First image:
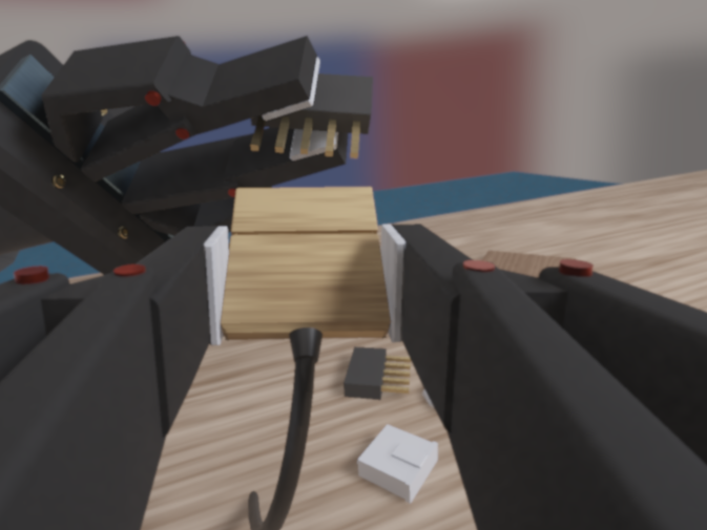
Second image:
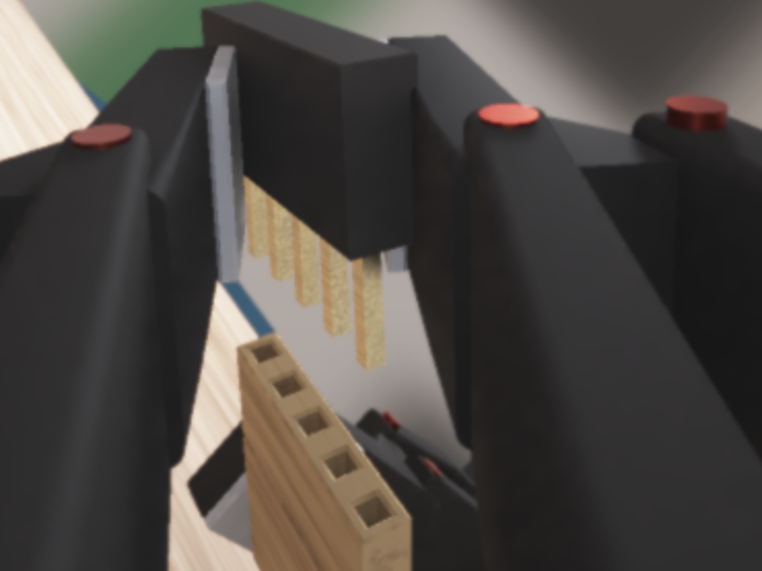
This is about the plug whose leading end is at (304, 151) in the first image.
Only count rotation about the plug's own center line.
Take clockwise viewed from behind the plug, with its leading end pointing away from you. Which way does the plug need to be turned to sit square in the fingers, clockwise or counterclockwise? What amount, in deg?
clockwise, 25°

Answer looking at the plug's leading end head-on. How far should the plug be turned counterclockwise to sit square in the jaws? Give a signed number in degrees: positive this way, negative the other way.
25

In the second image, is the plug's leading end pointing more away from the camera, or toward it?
away
